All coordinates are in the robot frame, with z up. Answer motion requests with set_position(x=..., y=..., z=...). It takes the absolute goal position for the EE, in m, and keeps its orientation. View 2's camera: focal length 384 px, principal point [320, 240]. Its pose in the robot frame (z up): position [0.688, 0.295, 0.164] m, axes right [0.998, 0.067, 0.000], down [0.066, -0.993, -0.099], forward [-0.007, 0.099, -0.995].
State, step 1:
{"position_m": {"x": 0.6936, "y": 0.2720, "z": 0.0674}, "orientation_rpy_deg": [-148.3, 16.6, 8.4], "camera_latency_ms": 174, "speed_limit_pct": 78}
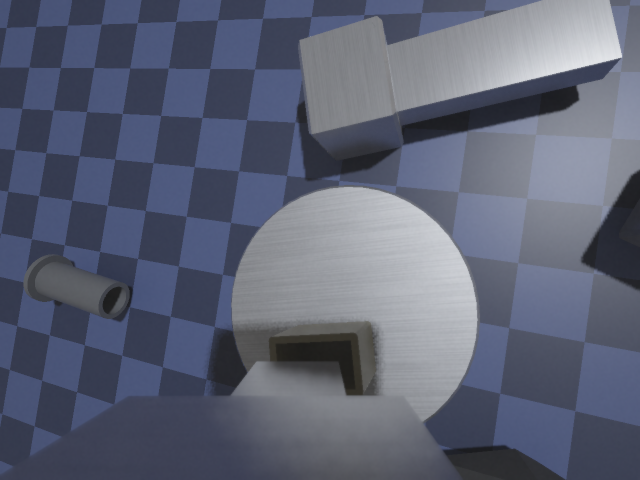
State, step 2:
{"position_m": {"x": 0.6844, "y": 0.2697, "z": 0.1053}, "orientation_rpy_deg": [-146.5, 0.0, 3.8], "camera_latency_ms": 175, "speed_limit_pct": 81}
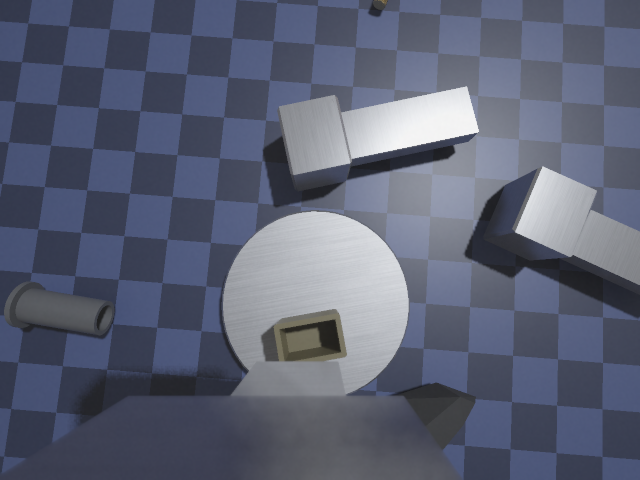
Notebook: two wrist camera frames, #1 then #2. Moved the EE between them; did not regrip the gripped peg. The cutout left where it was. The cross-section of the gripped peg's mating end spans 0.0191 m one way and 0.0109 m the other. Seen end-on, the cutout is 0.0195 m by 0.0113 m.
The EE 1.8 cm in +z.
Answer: set_position(x=0.6844, y=0.2697, z=0.1233)
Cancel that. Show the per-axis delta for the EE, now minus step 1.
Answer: {"x": -0.0092, "y": -0.0023, "z": 0.0379}
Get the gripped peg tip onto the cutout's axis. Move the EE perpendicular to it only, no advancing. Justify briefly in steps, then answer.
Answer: Now at {"x": 0.6844, "y": 0.2697, "z": 0.1053}
Move by {"x": 0.0017, "y": 0.0035, "z": 0.0000}
x: 0.6844 + 0.0017 = 0.6861
y: 0.2697 + 0.0035 = 0.2732
z: 0.1053 + 0.0000 = 0.1053
So: set_position(x=0.6861, y=0.2732, z=0.1053)
